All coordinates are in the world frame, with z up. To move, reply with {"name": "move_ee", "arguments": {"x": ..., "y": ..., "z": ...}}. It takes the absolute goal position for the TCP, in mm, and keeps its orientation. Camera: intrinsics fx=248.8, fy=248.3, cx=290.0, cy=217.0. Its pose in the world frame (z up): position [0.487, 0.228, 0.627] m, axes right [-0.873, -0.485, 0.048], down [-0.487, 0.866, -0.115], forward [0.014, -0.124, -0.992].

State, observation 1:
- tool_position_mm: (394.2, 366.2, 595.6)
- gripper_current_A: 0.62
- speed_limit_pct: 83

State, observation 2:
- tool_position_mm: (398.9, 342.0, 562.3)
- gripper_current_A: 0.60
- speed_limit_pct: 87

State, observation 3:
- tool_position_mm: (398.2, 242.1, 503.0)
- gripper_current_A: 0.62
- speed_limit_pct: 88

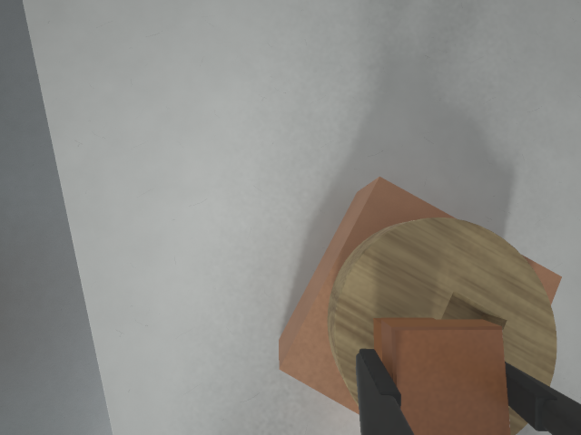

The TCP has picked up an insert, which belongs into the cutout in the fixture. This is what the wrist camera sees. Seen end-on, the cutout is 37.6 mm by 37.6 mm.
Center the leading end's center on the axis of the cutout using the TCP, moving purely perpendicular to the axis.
{"name": "move_ee", "arguments": {"x": 358.1, "y": 216.0, "z": 503.0}}
